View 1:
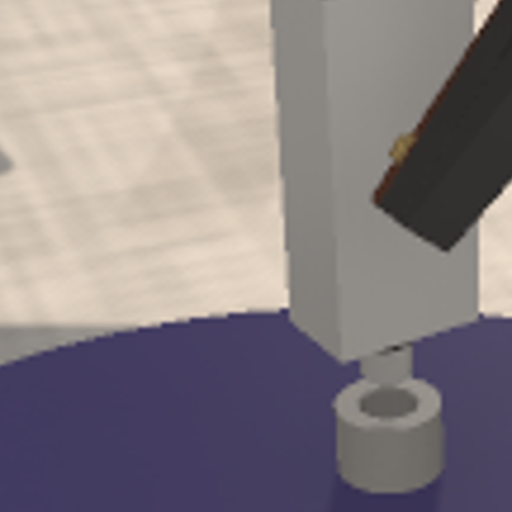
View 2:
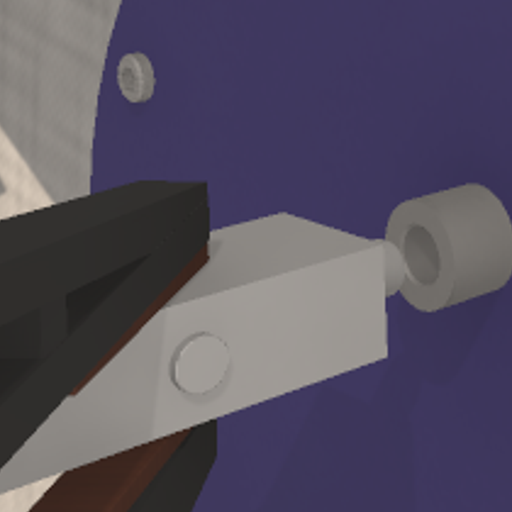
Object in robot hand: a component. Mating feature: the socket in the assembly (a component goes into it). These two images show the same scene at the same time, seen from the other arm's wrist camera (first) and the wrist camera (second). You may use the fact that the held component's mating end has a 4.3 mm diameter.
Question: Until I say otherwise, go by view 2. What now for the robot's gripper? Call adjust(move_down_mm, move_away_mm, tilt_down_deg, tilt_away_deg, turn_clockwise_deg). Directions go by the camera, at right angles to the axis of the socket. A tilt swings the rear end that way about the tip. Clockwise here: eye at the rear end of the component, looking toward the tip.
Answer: adjust(0.0, -0.1, 0, 0, 0)
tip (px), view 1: (386, 374)
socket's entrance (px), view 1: (388, 402)
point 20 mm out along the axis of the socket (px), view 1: (379, 179)
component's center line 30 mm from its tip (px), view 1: (373, 23)
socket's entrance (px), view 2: (419, 256)
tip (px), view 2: (389, 265)
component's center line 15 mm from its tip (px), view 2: (211, 319)
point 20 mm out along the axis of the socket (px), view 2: (181, 328)
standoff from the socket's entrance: 2.7 mm
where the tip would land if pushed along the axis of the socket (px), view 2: (418, 256)
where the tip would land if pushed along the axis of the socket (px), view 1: (387, 403)
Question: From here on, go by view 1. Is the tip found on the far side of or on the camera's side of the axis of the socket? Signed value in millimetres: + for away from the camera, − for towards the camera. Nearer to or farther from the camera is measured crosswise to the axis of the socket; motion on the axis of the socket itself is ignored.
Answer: -0.1
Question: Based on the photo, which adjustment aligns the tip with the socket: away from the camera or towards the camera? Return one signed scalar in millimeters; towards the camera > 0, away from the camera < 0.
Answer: -0.1
